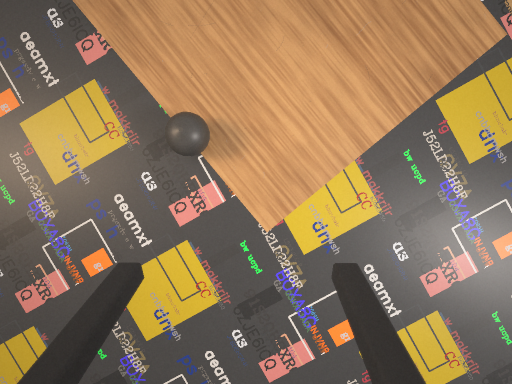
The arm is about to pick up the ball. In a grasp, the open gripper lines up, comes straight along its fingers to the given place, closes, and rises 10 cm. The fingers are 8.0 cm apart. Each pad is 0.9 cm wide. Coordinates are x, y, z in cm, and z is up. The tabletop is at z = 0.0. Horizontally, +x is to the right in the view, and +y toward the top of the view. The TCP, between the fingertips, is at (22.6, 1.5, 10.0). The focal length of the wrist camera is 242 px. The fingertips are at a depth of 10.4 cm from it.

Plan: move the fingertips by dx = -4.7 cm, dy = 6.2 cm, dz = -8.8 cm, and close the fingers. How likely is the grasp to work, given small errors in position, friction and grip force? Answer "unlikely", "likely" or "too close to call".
too close to call

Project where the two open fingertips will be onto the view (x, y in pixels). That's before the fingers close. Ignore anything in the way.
(138, 151) and (239, 151)

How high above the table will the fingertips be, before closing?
1.2 cm

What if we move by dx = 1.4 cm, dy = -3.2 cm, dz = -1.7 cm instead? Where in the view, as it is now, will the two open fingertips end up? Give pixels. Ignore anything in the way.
(188, 320) and (347, 320)

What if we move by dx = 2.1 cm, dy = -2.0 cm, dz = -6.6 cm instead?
(219, 263) and (333, 264)
